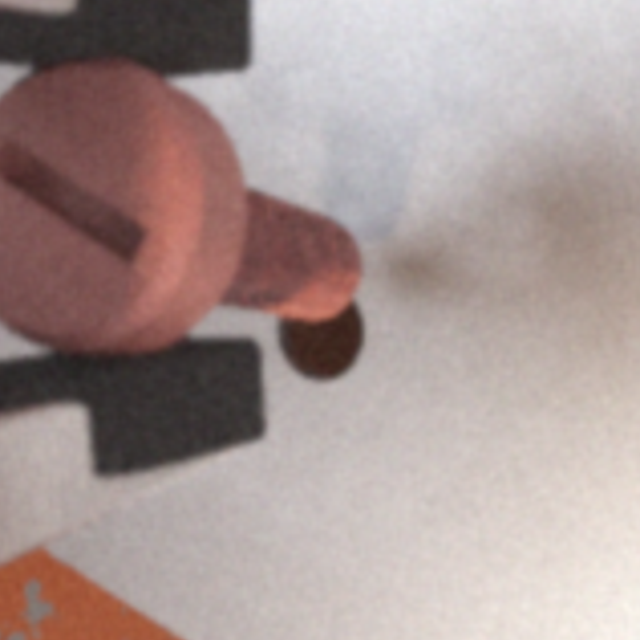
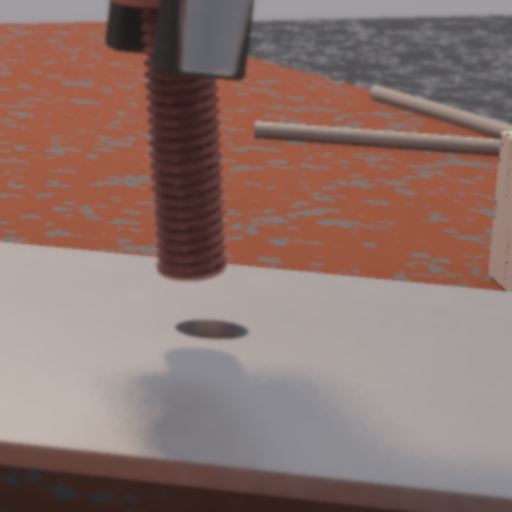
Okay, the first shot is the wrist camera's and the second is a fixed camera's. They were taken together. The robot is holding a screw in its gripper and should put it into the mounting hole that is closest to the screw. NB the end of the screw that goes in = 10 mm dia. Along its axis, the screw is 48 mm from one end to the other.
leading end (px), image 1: (316,267)
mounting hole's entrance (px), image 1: (319,330)
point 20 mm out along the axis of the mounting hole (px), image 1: (218,341)
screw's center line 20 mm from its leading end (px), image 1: (233,245)
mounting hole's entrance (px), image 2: (211,329)
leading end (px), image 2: (191,269)
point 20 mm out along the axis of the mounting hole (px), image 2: (220,191)
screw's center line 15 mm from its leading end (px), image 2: (186,165)
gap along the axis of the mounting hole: 10.4 mm
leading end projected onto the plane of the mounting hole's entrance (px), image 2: (187,342)
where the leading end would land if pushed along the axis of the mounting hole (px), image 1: (363,267)
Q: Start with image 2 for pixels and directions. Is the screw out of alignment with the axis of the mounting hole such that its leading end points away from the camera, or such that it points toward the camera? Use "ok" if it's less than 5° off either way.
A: away
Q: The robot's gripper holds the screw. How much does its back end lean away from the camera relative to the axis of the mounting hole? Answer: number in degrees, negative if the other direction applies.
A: -7
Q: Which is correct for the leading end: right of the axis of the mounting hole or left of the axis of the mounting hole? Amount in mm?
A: 3.3 mm left
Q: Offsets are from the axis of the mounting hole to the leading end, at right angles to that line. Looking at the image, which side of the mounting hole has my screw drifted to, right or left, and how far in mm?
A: Left, 3.3 mm
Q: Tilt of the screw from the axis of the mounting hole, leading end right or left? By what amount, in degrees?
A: 6° right
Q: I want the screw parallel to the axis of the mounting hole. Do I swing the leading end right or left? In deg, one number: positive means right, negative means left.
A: -6
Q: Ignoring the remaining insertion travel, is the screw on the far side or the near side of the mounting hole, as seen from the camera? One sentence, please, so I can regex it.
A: It is on the near side.
